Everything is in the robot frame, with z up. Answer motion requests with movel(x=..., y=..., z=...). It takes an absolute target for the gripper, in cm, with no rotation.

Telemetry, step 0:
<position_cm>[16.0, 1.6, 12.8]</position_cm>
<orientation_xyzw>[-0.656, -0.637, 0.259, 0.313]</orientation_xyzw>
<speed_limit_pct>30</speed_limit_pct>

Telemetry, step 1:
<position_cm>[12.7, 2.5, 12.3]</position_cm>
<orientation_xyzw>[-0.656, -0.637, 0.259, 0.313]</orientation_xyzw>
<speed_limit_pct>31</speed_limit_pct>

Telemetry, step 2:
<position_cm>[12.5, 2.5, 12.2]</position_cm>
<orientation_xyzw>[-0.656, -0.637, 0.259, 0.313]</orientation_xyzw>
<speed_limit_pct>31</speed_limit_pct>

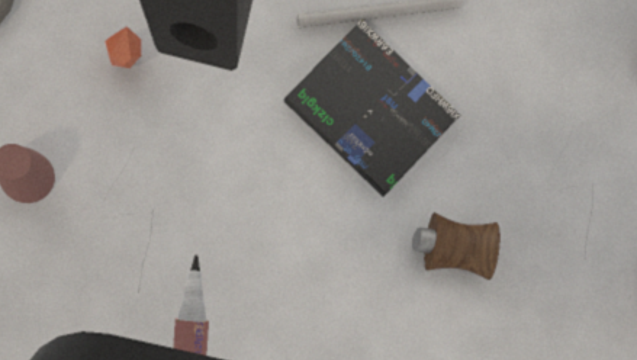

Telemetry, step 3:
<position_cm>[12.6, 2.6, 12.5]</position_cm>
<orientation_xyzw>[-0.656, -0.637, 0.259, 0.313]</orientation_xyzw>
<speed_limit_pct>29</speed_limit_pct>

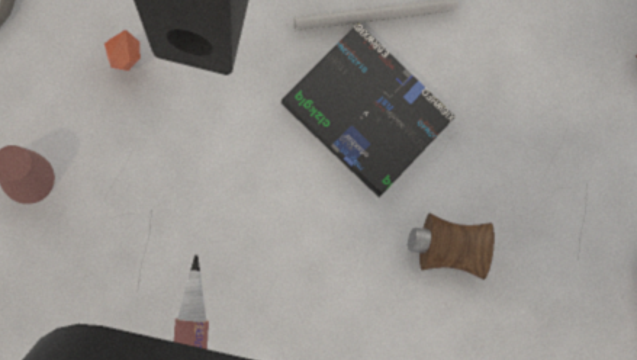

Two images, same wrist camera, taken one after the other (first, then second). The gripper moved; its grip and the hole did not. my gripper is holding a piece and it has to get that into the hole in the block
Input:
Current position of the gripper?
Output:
[12.6, 2.6, 12.5]
